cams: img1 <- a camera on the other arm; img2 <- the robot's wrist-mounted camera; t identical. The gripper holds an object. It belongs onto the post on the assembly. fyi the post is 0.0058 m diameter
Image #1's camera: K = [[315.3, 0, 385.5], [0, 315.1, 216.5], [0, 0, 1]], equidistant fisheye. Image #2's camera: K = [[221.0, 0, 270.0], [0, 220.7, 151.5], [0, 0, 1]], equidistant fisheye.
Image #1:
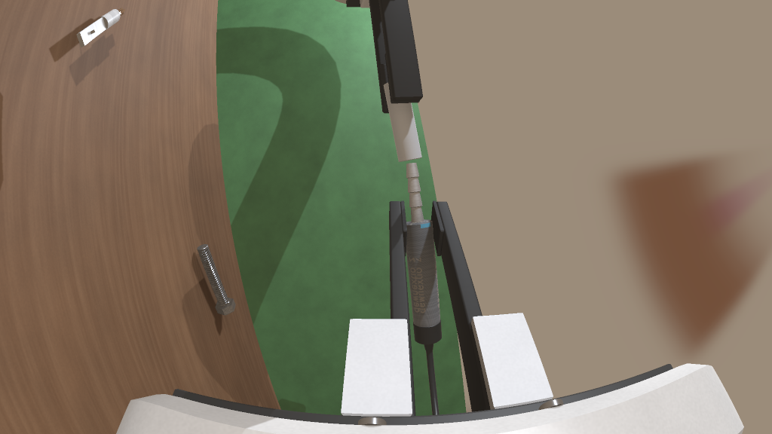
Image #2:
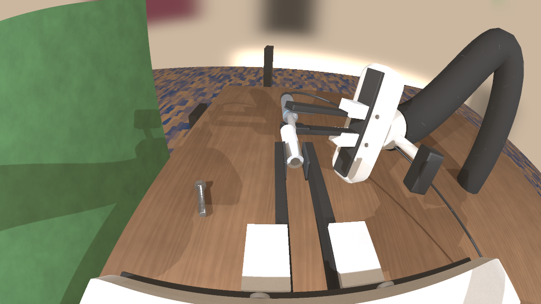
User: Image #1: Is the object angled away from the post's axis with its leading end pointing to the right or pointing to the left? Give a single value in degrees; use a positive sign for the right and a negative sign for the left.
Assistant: 4

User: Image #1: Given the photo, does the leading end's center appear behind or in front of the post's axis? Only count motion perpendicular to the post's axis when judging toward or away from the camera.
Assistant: behind

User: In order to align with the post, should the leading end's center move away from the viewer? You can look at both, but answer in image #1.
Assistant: no

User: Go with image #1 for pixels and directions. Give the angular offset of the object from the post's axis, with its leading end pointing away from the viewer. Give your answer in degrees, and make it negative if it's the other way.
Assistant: 6

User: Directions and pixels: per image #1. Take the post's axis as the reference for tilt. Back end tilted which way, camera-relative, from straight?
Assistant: Toward the camera.

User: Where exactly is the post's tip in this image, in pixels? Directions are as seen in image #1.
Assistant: (411, 163)

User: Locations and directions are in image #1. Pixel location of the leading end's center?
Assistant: (410, 159)

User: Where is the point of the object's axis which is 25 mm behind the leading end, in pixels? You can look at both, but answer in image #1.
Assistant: (399, 106)

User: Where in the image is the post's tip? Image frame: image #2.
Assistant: (292, 130)

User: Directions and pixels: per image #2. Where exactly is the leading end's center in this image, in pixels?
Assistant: (287, 130)

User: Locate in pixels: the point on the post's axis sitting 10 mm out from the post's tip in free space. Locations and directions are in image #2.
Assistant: (294, 137)

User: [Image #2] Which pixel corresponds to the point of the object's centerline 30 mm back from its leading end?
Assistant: (293, 155)

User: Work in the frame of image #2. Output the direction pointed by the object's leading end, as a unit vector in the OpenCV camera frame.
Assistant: [-0.07, -0.61, 0.79]

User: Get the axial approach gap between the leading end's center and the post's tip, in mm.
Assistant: 2 mm

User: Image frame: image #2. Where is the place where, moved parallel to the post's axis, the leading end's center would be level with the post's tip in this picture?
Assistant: (287, 129)

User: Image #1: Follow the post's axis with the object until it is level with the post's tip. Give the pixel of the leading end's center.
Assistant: (410, 164)

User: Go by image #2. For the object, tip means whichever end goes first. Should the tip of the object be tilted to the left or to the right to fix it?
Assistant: The tip should be tilted to the right.

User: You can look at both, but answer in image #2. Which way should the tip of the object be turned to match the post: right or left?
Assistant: Right
